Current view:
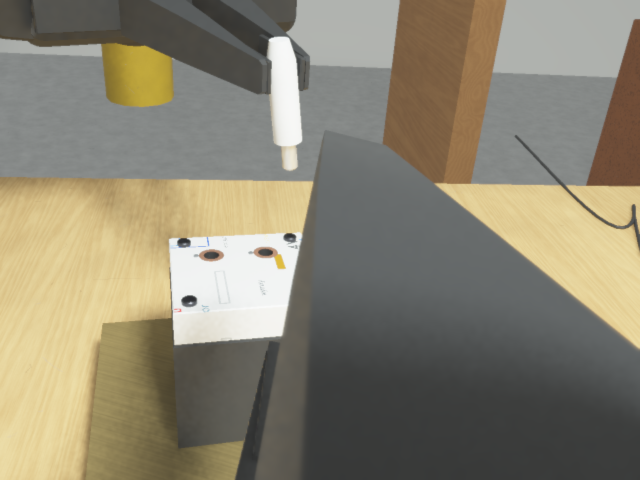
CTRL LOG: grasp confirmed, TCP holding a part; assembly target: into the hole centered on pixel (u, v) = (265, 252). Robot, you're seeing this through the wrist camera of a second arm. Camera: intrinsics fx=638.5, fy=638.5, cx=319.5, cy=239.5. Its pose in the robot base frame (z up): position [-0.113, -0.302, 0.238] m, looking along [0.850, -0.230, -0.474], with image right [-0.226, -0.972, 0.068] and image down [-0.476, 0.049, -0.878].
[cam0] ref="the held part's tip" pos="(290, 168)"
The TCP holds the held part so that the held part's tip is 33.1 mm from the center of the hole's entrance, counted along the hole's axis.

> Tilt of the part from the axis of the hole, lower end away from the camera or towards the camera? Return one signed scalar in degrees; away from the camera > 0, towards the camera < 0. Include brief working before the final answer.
Lower end at (290, 168)
30 mm back along its center line: (283, 88)
If it were straight, that would be at (294, 86)
The difference has a component of 1.3 px towards the camera
At about 0.78 px/mm, that's 1.3 / 0.78 = 1.7 mm
Its upper end leans asin(1.7 / 30) = 3° that way, so its lower end points away from the camera
Answer: +3
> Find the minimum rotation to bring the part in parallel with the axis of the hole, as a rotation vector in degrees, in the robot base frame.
[8, 2, 0]
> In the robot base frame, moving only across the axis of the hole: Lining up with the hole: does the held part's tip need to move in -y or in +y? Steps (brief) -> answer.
Move right ≈ -7.9 mm, along [-0.19, -0.98, 0.00]
Move away from the camera ≈ -4.5 mm, along [0.98, -0.19, 0.00]
y: -7.9 × -0.98 + -4.5 × -0.19 = 8.6 mm
Answer: +y
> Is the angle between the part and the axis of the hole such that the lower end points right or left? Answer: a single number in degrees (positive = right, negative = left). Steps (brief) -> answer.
Lower end at (290, 168)
30 mm back along its center line: (283, 88)
If it were straight, that would be at (294, 86)
The difference has a component of 11.0 px left
At about 2.93 px/mm, that's 11.0 / 2.93 = 3.8 mm
Its upper end leans asin(3.8 / 30) = 7° that way, so its lower end points right
Answer: +7
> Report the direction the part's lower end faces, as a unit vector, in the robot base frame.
[0.03, -0.13, -0.99]
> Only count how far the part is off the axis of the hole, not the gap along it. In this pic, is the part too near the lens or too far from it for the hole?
Too far
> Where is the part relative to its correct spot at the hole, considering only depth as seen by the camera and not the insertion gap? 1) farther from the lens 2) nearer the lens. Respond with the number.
1
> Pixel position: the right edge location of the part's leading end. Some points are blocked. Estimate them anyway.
(295, 168)
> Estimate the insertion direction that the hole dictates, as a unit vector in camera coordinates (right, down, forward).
[-0.07, 0.88, 0.47]
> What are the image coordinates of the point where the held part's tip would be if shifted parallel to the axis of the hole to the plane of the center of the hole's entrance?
(286, 247)
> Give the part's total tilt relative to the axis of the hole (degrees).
8°
